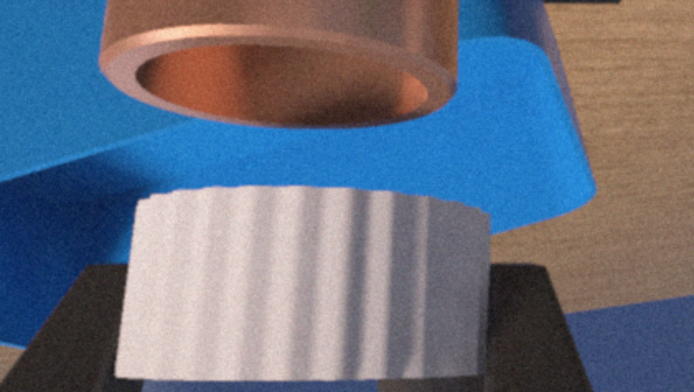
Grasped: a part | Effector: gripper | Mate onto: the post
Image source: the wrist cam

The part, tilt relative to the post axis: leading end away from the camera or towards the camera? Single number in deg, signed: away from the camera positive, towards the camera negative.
0
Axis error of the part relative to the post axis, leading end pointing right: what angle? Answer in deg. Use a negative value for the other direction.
1
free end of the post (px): (287, 91)
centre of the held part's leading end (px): (322, 215)
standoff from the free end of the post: 9.3 mm
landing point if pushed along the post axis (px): (326, 134)
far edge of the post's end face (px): (288, 128)
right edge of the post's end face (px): (448, 101)
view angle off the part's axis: 82°
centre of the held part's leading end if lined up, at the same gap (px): (280, 189)
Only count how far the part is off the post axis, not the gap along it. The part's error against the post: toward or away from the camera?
Away
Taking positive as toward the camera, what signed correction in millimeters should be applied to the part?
+17.2 mm
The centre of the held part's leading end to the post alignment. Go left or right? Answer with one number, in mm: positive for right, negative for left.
-4.2
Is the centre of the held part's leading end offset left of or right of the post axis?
right
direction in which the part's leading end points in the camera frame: [0.00, -0.96, 0.28]
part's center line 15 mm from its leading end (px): (312, 356)
